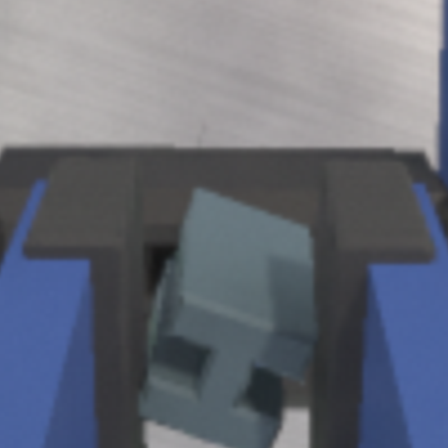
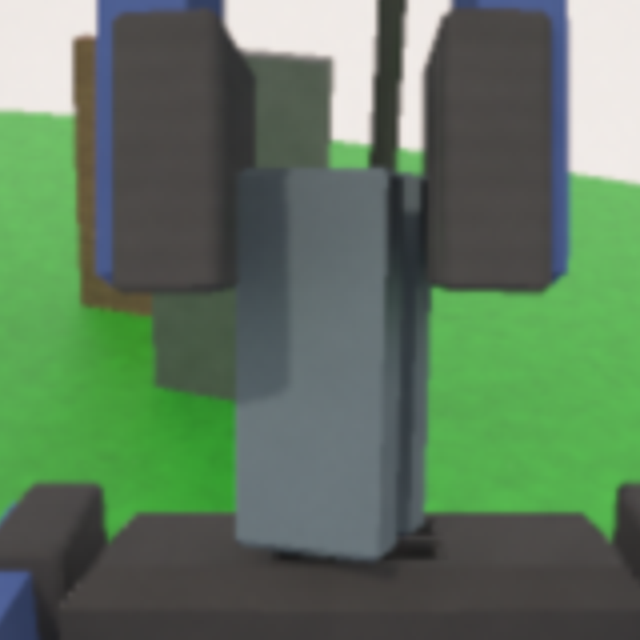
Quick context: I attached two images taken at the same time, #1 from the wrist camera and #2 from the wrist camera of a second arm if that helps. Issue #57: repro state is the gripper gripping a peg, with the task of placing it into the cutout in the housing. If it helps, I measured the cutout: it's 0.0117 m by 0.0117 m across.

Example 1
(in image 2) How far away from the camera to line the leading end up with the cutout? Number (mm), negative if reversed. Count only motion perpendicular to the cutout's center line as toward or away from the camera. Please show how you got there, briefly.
Image 2: leading end at (332, 537), cutout at (359, 538)
Image 1: leading end at (232, 259), cutout at (211, 306)
Let g be the gap along the axis, d the offset away from image 2's camera, and s the offset to the right in image 2
s ≈ -1.9 mm
In image 2 it looks 0.0 mm out along the axis: 0.97 g + 0.25 d = 0.0
In image 1 it looks -4.3 mm out along the axis: 0.37 g + 0.93 d + 0.04 s = -4.3
Solving: g = 1.3 mm, d = -5.1 mm
So: 5.1
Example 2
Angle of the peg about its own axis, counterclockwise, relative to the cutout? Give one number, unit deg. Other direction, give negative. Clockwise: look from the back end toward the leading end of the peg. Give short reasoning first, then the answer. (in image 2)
Across its leading end, its midline runs from (272, 531) to (395, 544)
Matched to the cutout, that would run from (267, 536) to (399, 539)
So it's rolled about 20° clockwise
So: -20
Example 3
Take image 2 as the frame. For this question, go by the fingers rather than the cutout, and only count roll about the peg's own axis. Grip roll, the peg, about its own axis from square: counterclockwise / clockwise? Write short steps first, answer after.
Across its leading end, its midline runs from (272, 531) to (395, 544)
Square in the fingers, that would run from (267, 536) to (399, 539)
So it's rolled about 20° clockwise
So: Clockwise
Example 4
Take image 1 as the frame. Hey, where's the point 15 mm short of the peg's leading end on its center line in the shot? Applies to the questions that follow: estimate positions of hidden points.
(228, 323)
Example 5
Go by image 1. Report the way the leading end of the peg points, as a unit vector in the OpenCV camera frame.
[0.03, -0.31, 0.95]
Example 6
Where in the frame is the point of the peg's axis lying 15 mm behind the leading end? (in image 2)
(336, 328)
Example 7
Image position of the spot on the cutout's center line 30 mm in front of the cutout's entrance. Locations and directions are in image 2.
(359, 136)
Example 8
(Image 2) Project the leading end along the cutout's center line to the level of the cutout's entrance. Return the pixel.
(333, 555)
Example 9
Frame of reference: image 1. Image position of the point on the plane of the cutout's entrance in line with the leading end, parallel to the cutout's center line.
(232, 254)
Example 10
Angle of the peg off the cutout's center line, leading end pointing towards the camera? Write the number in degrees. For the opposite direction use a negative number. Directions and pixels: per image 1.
0
